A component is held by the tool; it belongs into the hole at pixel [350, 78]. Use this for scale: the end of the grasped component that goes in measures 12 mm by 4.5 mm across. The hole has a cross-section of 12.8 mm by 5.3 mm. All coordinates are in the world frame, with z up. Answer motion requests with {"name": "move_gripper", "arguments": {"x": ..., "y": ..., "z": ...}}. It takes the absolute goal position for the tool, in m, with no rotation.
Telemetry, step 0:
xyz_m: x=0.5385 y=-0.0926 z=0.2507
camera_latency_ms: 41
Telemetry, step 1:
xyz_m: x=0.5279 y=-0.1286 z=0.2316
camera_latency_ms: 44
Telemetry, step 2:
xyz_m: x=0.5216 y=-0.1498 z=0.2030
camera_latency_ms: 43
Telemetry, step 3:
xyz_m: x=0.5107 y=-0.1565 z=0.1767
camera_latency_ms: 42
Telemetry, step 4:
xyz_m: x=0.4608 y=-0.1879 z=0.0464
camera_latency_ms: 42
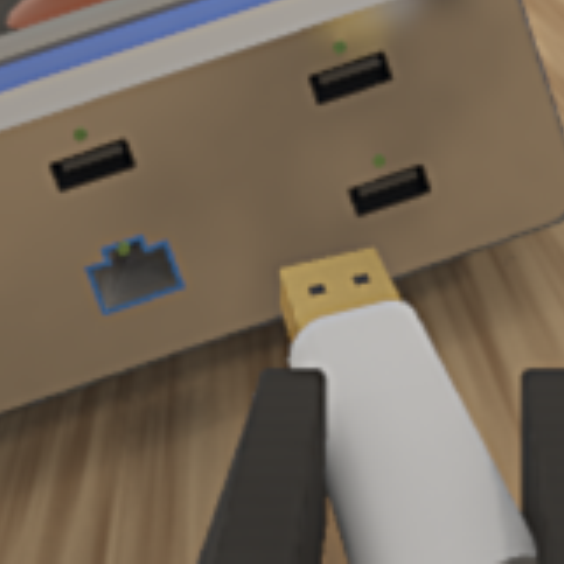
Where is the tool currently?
x=0.4608 y=-0.1879 z=0.0464
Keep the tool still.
{"name": "move_gripper", "arguments": {"x": 0.4608, "y": -0.1879, "z": 0.0464}}
